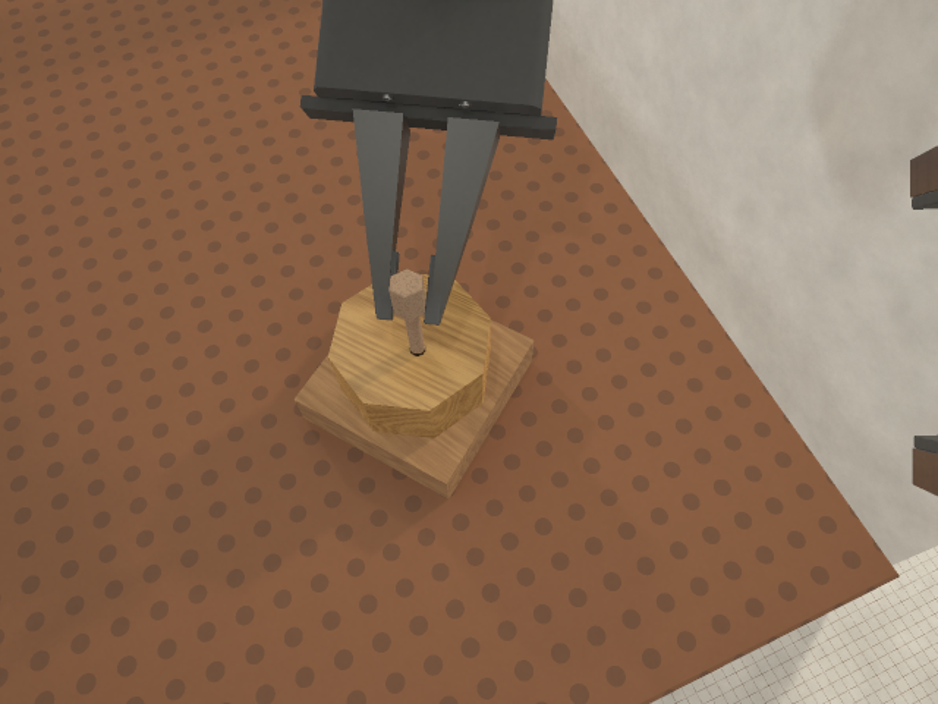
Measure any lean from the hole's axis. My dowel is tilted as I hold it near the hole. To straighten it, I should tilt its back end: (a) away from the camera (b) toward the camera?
b
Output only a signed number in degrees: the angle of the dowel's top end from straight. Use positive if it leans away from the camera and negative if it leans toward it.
6
